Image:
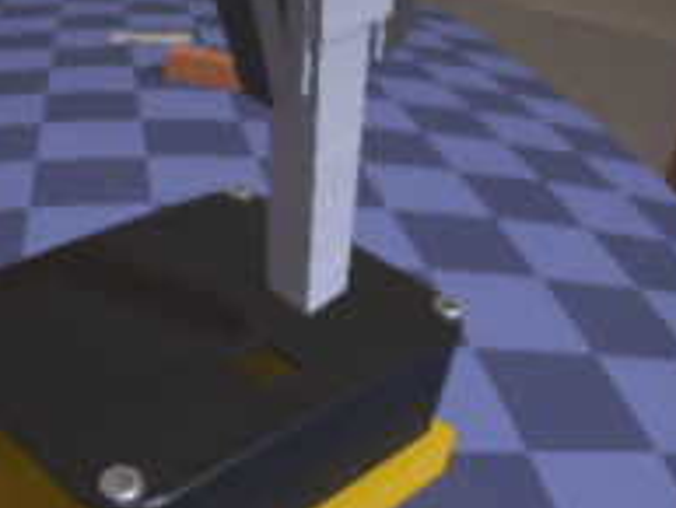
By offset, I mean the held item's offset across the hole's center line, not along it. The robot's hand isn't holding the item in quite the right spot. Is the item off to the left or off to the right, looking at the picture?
It's off to the right.
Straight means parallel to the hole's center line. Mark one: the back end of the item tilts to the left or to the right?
left
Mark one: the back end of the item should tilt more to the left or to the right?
right
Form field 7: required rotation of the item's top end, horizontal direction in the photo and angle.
Right, 4°
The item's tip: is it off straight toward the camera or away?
Away, by 15°.
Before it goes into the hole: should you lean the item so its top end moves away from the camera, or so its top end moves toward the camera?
away
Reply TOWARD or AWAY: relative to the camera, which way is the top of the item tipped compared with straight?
TOWARD
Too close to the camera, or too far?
Too far.
